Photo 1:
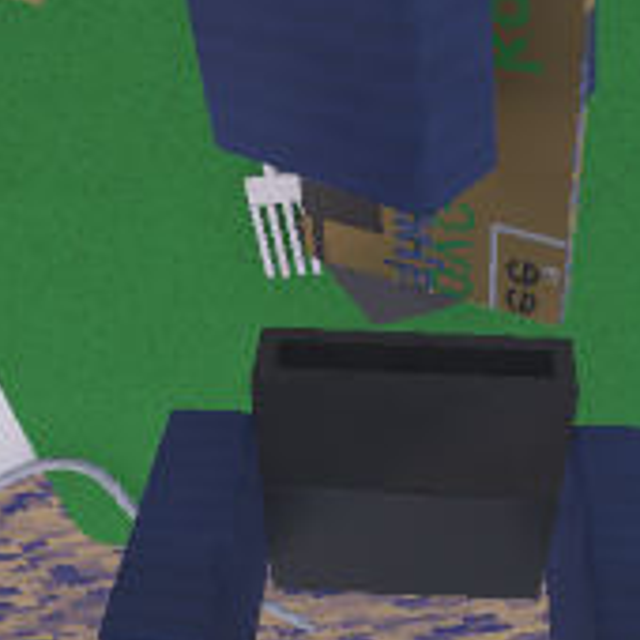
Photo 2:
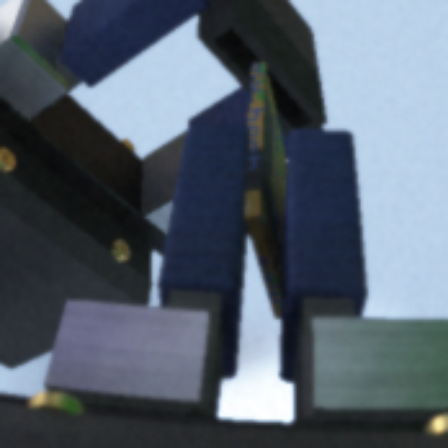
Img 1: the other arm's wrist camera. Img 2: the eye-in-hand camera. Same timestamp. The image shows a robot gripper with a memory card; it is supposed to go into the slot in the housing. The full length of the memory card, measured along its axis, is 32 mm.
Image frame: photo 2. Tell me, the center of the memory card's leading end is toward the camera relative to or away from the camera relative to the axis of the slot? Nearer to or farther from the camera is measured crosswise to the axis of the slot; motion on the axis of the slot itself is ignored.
away
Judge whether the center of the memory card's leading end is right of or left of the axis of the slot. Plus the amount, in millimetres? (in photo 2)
1 mm right
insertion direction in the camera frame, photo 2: [0.00, -0.65, 0.76]
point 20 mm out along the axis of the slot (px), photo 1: [422, 168]
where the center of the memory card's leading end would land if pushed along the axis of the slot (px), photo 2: [269, 87]
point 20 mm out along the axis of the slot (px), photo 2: [270, 163]
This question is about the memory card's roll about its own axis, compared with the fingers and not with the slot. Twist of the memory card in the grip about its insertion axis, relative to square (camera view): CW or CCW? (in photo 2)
CCW
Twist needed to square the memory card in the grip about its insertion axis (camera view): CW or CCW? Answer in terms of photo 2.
CW
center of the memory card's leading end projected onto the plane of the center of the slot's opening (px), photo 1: [428, 359]
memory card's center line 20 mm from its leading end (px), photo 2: [269, 207]
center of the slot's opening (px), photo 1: [415, 358]
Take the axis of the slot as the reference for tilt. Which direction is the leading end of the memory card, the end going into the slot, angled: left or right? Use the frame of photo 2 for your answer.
right
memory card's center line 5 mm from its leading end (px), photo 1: [432, 237]
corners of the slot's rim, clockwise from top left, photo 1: [279, 339], [553, 350], [556, 378], [273, 367]
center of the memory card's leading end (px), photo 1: [432, 284]
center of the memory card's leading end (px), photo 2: [271, 118]
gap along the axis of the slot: 9 mm
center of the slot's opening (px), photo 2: [265, 82]
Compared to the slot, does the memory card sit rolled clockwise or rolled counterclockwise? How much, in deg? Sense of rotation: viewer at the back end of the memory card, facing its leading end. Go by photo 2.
24 deg clockwise
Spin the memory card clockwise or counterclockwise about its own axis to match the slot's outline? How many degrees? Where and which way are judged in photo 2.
24 deg counterclockwise
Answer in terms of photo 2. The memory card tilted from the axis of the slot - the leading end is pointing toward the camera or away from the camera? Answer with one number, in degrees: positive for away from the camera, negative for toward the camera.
+1
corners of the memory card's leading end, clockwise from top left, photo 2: [251, 63], [264, 61], [288, 167], [277, 169]
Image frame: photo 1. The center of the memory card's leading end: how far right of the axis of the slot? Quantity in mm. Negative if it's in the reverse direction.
+1
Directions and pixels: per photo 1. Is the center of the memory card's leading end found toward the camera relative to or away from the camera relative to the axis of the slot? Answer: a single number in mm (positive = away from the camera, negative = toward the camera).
0
